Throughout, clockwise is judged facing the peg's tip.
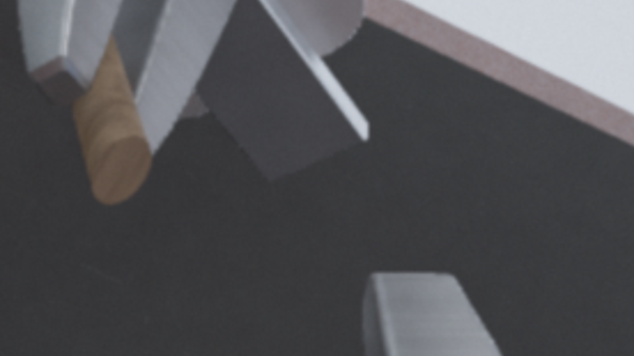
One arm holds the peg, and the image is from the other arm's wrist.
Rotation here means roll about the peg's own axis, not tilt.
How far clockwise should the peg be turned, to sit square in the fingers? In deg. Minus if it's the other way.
25
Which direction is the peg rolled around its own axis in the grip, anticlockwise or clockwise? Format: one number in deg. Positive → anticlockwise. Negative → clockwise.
25
